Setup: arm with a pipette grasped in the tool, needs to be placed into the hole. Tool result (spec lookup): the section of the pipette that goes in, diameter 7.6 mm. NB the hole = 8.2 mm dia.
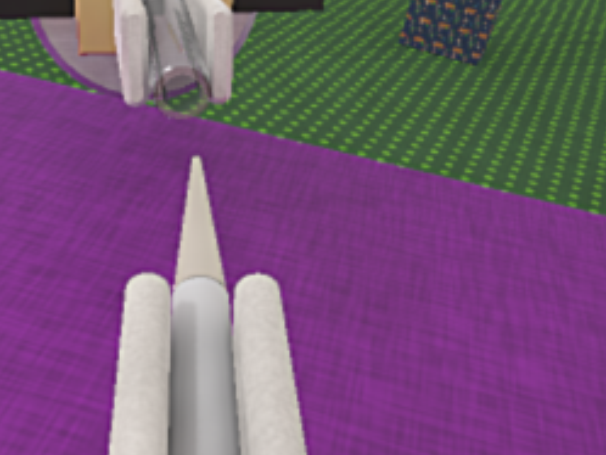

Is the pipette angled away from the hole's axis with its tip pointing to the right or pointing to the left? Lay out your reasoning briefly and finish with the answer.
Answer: Tip at (196,160)
50 mm back along its center line: (200,325)
If it were straight, that would be at (237,338)
The difference has a component of 32.5 px to the left
At about 7.42 px/mm, that's 32.5 / 7.42 = 4.4 mm
Its back end leans asin(4.4 / 50) = 5° that way, so its tip points to the right
=> right

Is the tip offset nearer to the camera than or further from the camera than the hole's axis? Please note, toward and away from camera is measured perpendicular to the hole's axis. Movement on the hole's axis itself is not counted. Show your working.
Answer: Tip at (196,160), hole at (182,93)
Gap along the axis ≈ 24.0 mm
Pushed straight in, it lands at (183,104)
Its miss has a component of 10.9 px further from the camera
Scale that way ≈ 4.45 px/mm
Offset = 10.9 / 4.45 = 2.4 mm
=> further

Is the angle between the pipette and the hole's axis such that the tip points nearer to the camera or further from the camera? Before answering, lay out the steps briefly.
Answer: If it were straight, the pipette would be seen about 30° from end-on
It's seen about 26° from end-on
Its back end leans 30 - 26 = 4° nearer to the camera, so its tip points further from the camera
=> further
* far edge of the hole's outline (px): (186,111)
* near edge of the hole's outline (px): (177,75)
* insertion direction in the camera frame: [-0.10, -0.57, 0.82]
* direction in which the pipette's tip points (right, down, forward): [0.00, -0.53, 0.85]
